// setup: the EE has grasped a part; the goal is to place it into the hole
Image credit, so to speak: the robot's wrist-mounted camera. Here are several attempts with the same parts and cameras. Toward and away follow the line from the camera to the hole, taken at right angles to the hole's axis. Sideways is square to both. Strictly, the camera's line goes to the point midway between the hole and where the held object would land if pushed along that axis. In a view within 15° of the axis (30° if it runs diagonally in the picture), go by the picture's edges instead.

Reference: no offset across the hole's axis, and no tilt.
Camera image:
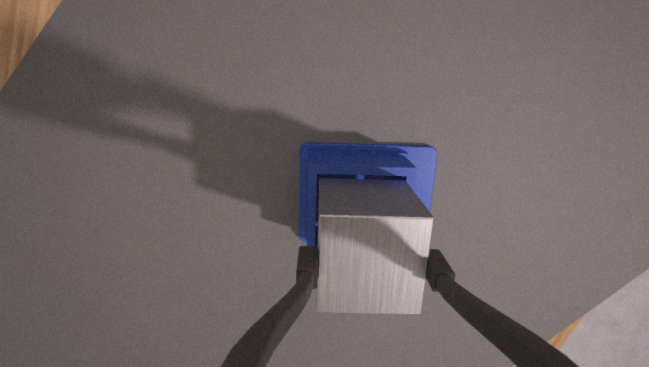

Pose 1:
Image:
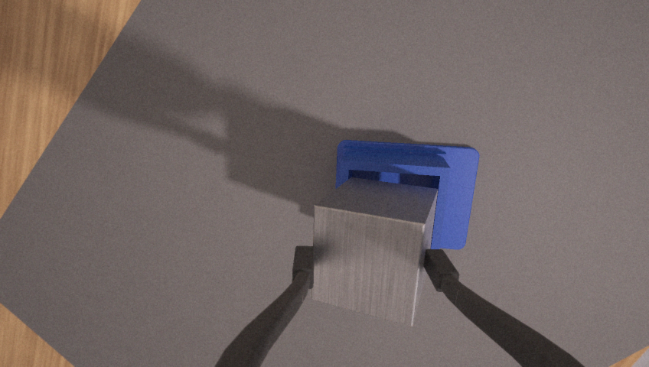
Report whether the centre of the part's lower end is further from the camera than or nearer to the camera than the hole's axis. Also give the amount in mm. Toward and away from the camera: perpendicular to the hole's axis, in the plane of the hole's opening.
further, 2.5 mm

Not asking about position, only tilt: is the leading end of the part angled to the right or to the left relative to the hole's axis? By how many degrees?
right, 12°

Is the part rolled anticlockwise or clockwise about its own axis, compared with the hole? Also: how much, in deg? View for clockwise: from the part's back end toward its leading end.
0°

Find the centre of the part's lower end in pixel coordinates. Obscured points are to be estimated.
(389, 222)

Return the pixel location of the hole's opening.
(389, 214)

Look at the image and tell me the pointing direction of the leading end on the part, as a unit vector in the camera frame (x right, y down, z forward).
[0.38, -0.25, 0.89]

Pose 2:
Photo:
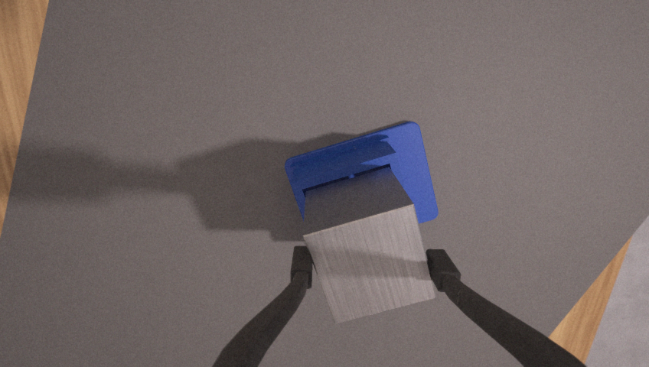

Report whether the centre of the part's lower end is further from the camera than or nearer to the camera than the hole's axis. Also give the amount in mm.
nearer, 0.3 mm

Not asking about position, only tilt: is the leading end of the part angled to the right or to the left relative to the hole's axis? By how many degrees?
0°

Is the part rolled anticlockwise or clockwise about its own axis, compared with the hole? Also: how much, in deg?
0°

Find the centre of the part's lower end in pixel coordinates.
(358, 216)

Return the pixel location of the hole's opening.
(357, 216)

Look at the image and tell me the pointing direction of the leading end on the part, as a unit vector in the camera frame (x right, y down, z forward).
[-0.01, -0.33, 0.94]

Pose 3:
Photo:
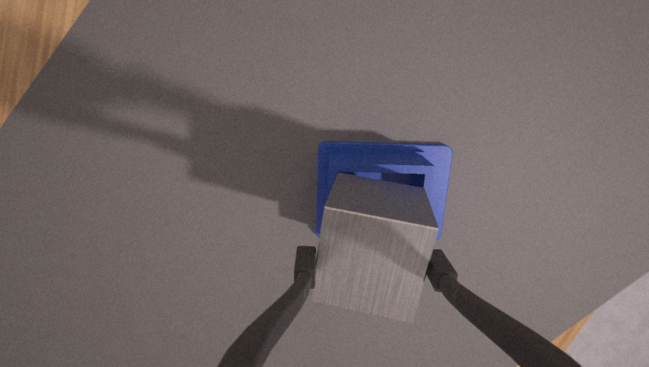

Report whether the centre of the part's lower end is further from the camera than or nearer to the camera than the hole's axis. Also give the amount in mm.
nearer, 2.1 mm

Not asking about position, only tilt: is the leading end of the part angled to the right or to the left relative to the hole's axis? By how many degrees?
right, 9°

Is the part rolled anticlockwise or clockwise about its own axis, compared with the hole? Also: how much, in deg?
clockwise, 7°

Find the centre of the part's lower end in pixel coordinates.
(372, 218)

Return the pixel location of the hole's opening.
(378, 213)

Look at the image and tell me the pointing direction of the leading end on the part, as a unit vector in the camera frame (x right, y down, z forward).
[0.15, -0.30, 0.94]
